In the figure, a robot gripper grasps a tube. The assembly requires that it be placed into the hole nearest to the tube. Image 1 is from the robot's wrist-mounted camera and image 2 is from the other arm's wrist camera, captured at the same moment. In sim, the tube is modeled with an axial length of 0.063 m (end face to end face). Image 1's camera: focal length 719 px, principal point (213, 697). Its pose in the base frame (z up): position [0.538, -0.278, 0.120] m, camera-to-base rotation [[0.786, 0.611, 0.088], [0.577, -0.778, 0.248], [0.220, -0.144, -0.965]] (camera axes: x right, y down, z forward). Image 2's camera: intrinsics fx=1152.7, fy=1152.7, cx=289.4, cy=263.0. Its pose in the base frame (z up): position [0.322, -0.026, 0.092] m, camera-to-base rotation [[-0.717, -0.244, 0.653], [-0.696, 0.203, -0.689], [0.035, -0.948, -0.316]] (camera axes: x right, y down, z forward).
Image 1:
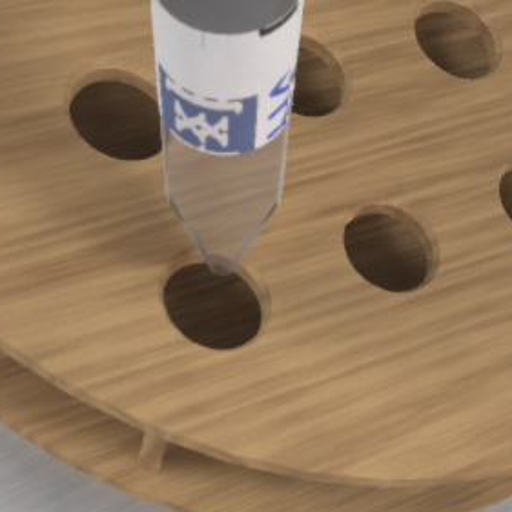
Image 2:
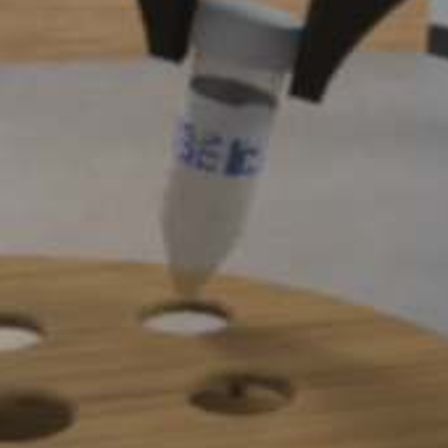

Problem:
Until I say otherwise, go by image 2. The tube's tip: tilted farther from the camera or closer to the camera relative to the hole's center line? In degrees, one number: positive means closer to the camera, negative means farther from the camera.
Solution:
-3.8

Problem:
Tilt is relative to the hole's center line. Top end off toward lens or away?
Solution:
toward

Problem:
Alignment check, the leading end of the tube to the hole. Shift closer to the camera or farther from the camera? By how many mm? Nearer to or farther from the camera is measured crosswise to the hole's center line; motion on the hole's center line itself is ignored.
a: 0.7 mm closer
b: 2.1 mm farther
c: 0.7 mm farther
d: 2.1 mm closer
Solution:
b

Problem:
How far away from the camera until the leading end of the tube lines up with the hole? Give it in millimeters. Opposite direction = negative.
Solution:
2.1

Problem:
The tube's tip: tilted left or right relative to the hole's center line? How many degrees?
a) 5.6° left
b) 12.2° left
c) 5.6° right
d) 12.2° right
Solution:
b

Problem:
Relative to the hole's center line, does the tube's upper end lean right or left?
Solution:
Right
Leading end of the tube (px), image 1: (222, 264)
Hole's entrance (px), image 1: (216, 297)
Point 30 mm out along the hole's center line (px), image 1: (260, 161)
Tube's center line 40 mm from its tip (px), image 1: (226, 28)
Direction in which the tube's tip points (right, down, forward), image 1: [0.00, 0.16, 0.99]
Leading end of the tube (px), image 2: (184, 292)
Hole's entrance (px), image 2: (186, 314)
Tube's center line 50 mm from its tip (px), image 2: (238, 73)
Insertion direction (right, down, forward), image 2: [-0.04, 0.95, 0.32]
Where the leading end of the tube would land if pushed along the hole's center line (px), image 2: (184, 318)
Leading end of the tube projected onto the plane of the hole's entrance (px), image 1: (215, 287)
